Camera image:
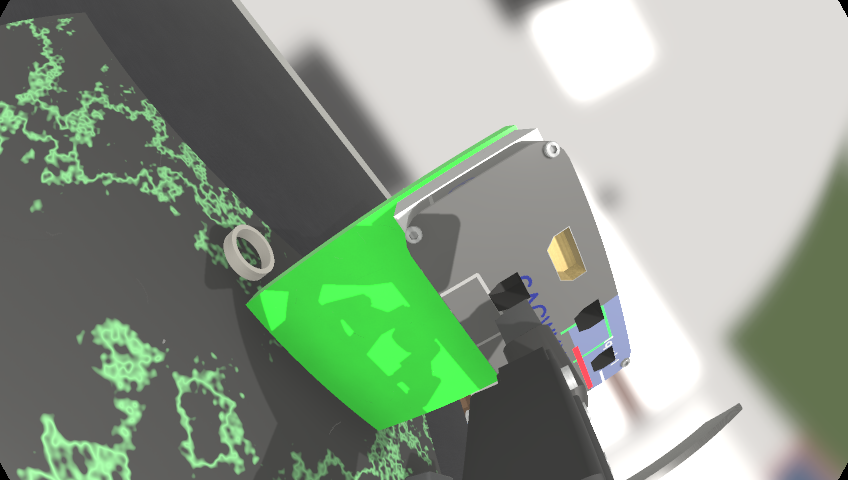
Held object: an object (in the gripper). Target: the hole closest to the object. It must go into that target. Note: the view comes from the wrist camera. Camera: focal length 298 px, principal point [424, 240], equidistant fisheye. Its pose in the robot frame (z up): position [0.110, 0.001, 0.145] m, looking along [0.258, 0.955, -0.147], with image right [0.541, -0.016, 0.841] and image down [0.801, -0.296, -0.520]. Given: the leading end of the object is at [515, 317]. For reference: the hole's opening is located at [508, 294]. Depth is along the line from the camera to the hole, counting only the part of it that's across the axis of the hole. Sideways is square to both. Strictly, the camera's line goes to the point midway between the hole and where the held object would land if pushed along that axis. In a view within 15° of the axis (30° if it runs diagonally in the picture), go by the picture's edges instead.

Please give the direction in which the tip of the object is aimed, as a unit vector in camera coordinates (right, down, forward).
[-0.16, -0.51, 0.84]
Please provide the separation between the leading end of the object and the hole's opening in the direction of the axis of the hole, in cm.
1.28 cm
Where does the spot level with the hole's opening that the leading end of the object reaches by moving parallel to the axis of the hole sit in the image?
[505, 300]
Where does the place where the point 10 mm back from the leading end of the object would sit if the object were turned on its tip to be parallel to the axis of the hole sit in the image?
[523, 333]
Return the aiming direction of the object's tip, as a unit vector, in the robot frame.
[-0.28, 0.96, 0.00]
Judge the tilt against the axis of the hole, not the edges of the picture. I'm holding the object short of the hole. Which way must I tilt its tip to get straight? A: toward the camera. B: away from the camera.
B
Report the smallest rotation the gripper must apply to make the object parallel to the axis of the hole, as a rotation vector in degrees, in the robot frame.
[0, 0, -14]
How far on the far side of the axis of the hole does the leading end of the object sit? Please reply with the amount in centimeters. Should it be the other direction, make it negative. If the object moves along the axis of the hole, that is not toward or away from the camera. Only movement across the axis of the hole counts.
0.20
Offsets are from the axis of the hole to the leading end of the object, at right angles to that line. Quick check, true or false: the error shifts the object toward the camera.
False
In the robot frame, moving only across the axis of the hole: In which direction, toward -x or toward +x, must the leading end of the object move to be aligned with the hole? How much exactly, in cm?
-x, 0.20 cm
